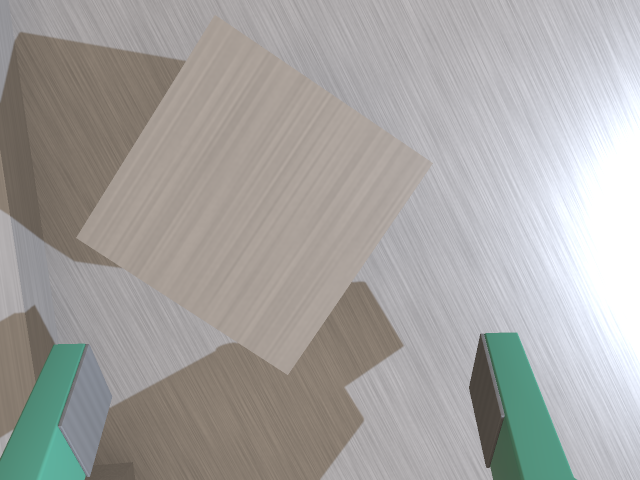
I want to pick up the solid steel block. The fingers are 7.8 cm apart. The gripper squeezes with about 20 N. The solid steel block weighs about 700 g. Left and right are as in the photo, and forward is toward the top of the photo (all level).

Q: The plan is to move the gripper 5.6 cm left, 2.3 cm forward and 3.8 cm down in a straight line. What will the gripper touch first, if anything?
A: The wrench
